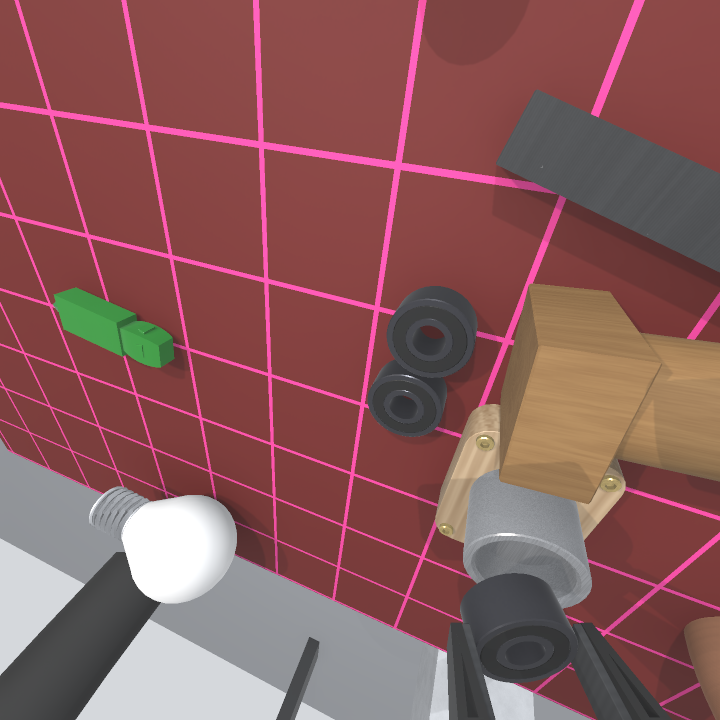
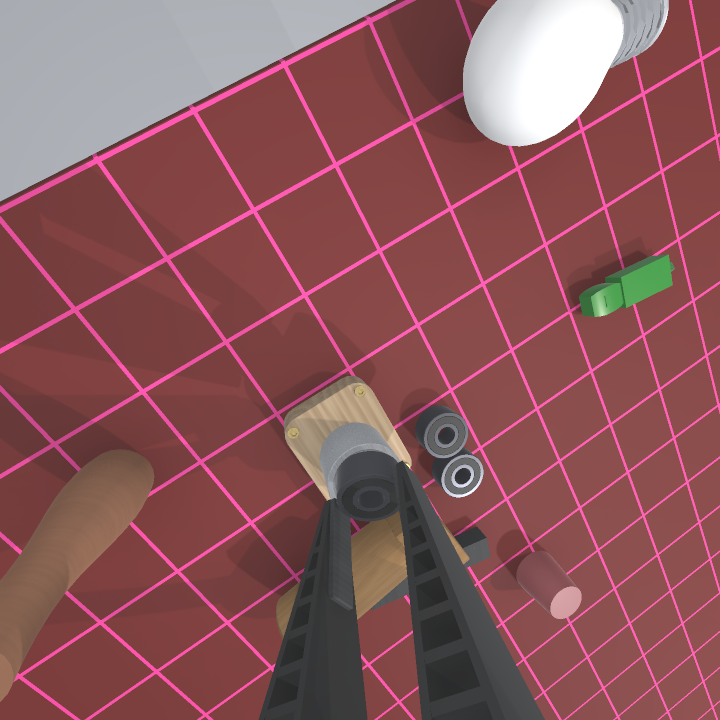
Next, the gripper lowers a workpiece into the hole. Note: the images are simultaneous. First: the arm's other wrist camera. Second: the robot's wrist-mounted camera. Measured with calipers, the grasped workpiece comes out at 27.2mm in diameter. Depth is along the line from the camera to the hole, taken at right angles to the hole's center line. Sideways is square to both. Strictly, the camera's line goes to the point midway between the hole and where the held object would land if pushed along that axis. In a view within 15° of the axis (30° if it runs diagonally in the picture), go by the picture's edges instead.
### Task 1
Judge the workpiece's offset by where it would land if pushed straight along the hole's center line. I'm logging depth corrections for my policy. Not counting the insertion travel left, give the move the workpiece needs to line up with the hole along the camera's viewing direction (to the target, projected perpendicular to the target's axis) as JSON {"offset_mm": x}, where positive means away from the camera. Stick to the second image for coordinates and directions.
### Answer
{"offset_mm": 6.3}

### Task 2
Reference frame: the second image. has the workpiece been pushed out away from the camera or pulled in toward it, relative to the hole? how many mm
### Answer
pulled in toward the camera, 6.3 mm

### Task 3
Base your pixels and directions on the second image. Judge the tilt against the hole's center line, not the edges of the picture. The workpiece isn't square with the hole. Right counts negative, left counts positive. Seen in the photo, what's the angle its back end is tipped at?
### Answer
17°

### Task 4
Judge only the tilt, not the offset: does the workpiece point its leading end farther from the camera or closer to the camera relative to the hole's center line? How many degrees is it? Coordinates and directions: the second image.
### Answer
13° closer

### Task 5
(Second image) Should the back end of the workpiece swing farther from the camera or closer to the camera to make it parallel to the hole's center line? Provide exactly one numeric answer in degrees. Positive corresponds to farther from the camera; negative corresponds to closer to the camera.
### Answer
-13
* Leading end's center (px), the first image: (507, 605)
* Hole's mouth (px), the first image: (523, 574)
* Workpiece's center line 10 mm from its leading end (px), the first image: (521, 644)
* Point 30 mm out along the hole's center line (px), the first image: (528, 703)
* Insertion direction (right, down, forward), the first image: [0.33, -0.49, 0.81]
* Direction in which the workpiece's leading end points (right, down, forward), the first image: [0.00, -0.38, 0.92]
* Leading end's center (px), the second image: (369, 475)
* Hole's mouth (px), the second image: (366, 480)
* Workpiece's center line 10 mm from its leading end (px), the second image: (370, 494)
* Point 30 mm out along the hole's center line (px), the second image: (387, 523)
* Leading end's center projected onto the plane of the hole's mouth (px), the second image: (364, 466)
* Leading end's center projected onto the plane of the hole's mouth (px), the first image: (507, 580)
